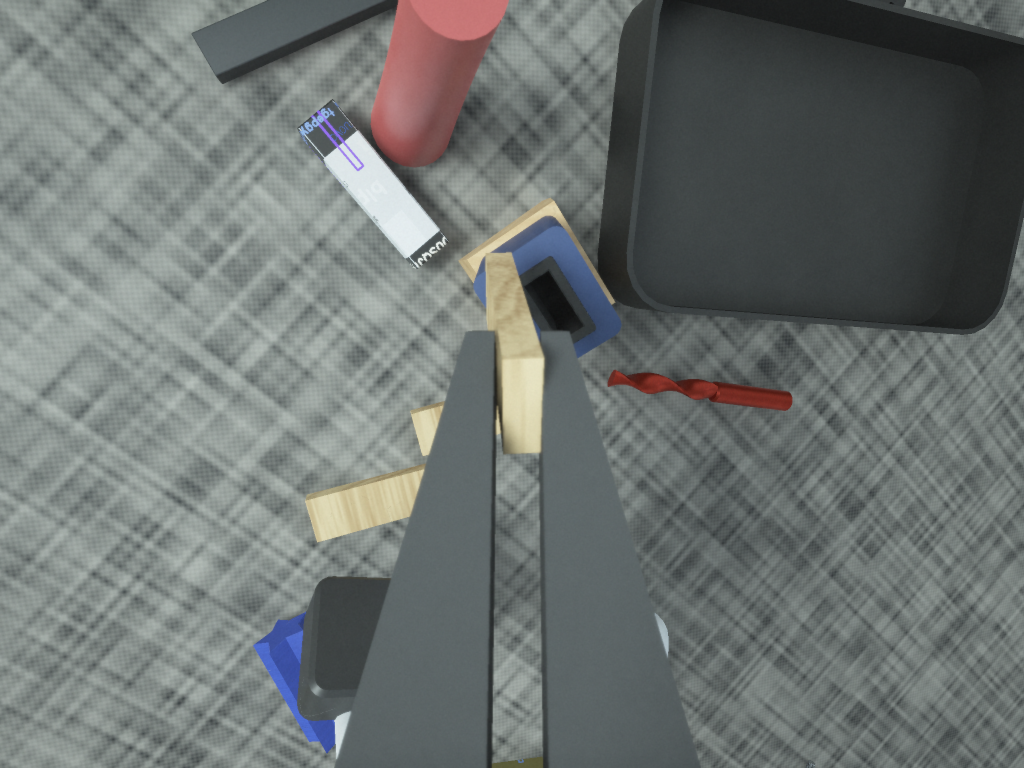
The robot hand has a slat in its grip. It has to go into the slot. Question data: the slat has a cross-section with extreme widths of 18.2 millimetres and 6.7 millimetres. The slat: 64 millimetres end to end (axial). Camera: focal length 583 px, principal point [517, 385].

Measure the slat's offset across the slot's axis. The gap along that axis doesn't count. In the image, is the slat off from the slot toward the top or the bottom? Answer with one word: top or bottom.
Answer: top
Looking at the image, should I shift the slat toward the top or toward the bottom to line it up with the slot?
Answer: Shift it toward the bottom of the image.
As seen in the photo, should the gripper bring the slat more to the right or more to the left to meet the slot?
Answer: It should bring it more to the right.
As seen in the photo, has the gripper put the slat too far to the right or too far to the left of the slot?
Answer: It has put it too far to the left.
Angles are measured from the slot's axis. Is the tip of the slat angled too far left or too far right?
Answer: Too far left
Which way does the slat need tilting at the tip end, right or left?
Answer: Right
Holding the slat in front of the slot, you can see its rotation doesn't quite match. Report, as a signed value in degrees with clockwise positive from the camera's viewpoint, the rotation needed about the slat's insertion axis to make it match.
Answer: -33.2 degrees
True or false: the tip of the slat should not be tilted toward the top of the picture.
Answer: True
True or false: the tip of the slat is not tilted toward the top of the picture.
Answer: False
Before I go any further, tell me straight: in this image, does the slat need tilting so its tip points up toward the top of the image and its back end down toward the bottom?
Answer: No
